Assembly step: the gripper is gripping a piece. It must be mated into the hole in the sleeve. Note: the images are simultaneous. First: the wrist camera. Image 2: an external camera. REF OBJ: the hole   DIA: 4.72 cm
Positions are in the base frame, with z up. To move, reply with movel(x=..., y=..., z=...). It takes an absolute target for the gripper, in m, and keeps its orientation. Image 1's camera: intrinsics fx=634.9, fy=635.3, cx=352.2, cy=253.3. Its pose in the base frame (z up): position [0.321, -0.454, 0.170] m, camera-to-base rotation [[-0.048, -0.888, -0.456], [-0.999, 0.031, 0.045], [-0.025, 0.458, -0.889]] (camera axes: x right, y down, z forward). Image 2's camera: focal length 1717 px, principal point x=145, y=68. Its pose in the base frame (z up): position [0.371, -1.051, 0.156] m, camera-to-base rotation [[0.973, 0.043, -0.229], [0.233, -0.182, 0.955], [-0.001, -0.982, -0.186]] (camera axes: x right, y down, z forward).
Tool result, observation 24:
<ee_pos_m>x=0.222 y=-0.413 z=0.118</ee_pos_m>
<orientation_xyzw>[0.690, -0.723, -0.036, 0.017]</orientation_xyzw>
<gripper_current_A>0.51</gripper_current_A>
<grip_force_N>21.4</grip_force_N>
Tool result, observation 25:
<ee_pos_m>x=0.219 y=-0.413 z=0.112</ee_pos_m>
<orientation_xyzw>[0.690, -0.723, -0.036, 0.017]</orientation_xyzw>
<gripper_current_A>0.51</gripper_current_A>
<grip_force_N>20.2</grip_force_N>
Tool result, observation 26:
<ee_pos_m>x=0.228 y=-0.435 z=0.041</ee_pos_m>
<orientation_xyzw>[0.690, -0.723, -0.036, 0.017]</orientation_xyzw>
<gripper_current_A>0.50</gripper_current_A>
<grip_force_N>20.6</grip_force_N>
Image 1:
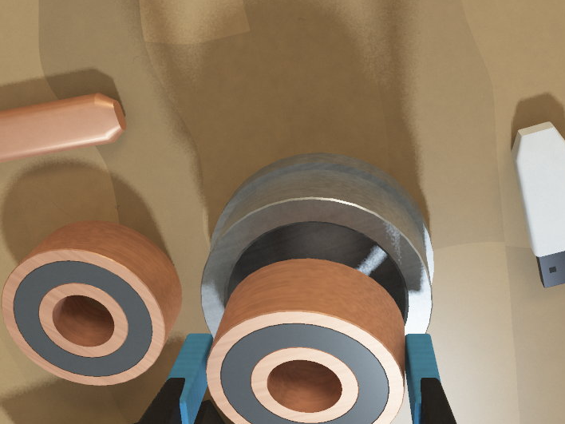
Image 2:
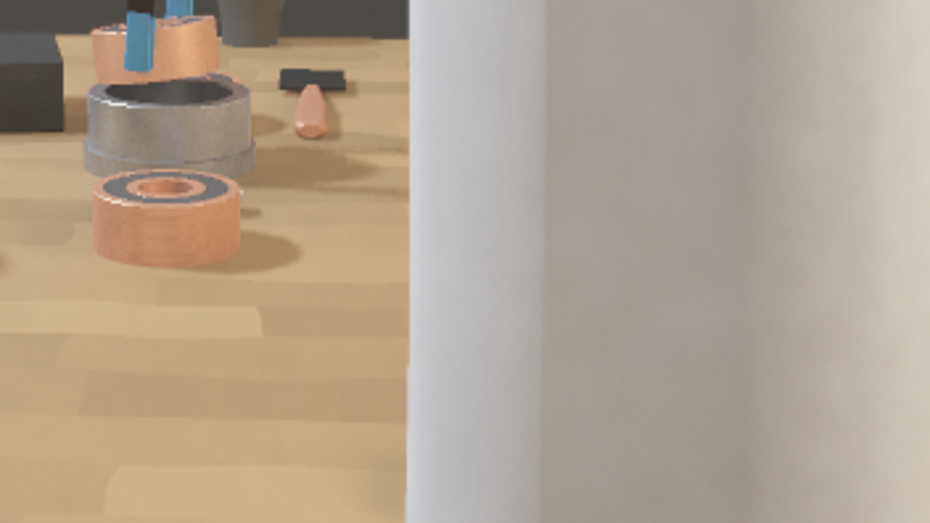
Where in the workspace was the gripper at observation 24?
x=0.222 y=-0.413 z=0.118
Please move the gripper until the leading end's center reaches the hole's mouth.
movel(x=0.232, y=-0.435, z=0.035)
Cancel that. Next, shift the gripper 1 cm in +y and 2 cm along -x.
movel(x=0.208, y=-0.425, z=0.041)
